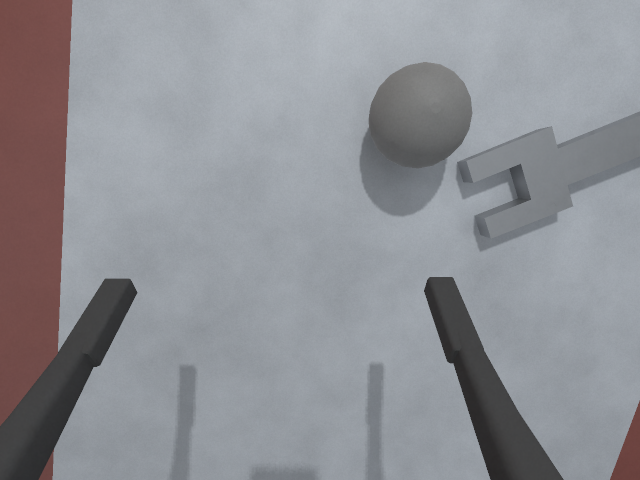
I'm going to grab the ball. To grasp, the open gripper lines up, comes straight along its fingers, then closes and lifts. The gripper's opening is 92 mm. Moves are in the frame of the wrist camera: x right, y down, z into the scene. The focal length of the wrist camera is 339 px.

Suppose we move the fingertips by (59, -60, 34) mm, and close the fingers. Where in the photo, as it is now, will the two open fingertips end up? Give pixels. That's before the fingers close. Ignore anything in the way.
(320, 129) and (539, 130)

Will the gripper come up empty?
Yes.

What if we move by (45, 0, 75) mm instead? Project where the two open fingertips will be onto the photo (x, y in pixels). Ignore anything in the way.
(294, 266) and (464, 265)

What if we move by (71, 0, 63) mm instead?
(345, 268) and (527, 267)

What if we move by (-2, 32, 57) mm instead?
(195, 335) and (384, 334)
